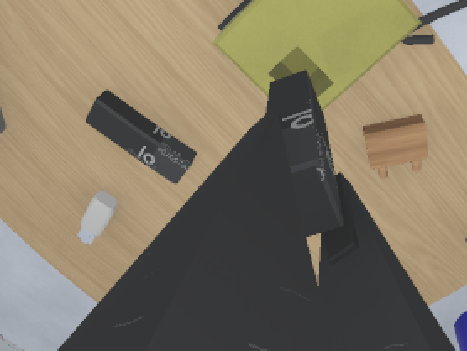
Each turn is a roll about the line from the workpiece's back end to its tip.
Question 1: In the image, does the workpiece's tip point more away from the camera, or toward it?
away
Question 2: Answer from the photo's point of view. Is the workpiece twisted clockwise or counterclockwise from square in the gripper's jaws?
clockwise
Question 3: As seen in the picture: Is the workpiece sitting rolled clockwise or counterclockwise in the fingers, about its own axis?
clockwise
